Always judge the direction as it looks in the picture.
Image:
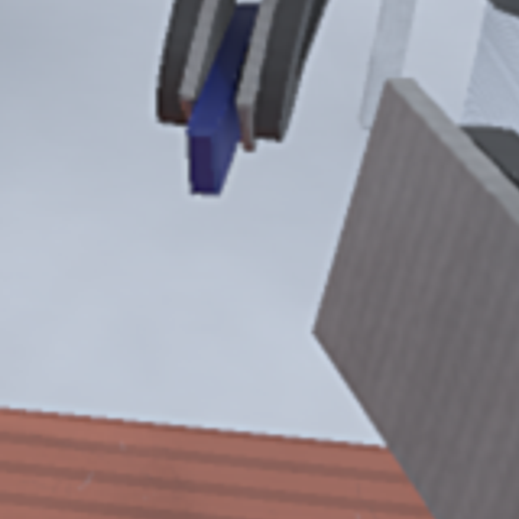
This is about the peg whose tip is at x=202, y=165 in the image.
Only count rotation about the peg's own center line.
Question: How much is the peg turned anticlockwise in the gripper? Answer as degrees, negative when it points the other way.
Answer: 9
